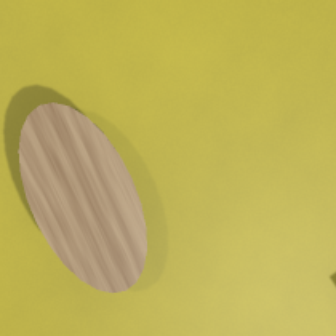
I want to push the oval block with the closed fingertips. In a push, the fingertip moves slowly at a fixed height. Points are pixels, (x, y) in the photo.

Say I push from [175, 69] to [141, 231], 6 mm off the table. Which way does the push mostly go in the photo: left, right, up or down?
down

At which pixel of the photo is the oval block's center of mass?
[84, 198]

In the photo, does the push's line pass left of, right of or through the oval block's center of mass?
Right of it

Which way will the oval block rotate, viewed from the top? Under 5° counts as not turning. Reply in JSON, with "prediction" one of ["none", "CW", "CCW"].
{"prediction": "CW"}
